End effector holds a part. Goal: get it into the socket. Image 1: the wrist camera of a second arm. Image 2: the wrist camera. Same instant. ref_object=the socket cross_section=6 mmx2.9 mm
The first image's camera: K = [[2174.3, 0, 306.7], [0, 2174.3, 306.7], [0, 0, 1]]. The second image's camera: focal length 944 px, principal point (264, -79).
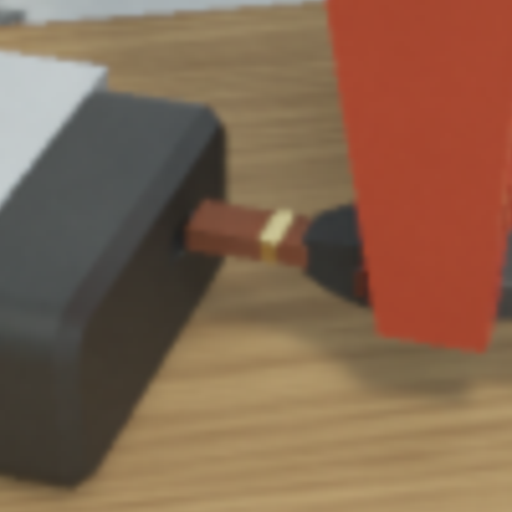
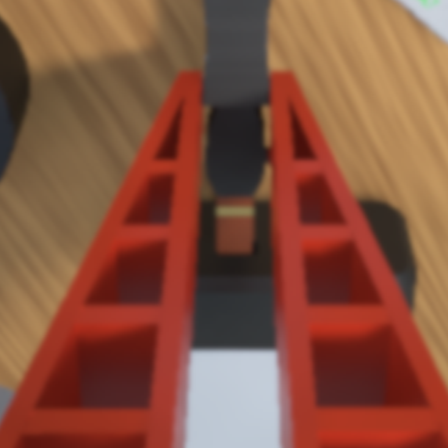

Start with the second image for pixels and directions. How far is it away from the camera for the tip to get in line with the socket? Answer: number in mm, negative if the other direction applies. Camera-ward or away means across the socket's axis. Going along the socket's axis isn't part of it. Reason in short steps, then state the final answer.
The second image: tip at (234, 247), socket at (238, 247)
The first image: tip at (195, 224), socket at (181, 237)
Let g be the gap along the axis, d the offset away from the second image's camera, and s the offset to the right in the second image
s ≈ -0.7 mm
In the second image it looks 0.0 mm out along the axis: 0.72 g + 0.69 d = 0.0
In the first image it looks -1.5 mm across the axis (down is positive): 0.83 d + 0.56 s = -1.5
Solving: g = 1.3 mm, d = -1.3 mm
So: 1.3

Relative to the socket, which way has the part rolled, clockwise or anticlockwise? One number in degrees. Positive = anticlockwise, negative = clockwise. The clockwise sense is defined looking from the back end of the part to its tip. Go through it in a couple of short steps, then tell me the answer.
Across its tip, its midline runs from (217, 247) to (252, 247)
Matched to the socket, that would run from (217, 247) to (252, 247)
So it's rolled about 0°
So: 0

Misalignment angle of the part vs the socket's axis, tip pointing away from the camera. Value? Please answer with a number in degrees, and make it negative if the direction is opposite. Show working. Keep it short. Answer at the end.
If it were straight, the part would be seen about 46° from end-on
It's seen about 46° from end-on
Its back end leans 46 - 46 = 0°
So: 0
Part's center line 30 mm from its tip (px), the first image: (489, 271)
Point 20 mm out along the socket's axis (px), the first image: (374, 268)
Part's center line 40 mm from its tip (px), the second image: (236, 35)
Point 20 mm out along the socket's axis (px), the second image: (240, 148)
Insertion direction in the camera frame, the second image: [-0.02, 0.91, 0.42]
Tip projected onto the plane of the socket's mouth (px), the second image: (234, 253)
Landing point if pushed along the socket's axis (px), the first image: (183, 222)
